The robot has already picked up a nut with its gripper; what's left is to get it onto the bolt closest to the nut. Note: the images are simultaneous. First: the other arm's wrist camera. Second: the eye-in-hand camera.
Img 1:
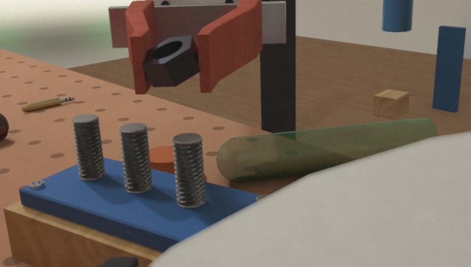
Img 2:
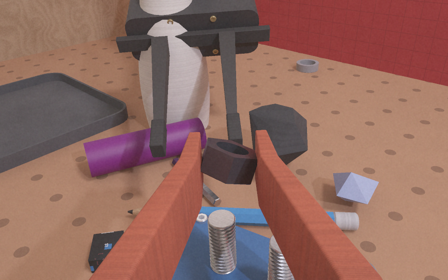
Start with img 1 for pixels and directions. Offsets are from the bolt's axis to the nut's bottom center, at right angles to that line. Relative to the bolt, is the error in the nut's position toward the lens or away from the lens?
Away from the lens
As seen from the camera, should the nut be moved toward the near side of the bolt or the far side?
near
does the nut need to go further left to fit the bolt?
no
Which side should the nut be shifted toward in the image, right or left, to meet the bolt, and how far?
Right, 1.7 mm
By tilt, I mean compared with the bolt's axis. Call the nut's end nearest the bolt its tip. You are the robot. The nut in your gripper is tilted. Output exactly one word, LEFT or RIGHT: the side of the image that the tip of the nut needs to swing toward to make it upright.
LEFT
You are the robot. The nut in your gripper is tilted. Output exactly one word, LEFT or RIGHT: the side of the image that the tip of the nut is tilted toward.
RIGHT
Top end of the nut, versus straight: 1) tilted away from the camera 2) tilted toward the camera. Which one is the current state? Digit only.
2
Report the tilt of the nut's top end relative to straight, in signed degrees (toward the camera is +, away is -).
+12°
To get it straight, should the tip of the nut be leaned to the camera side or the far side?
Lean it 12° to the camera side.
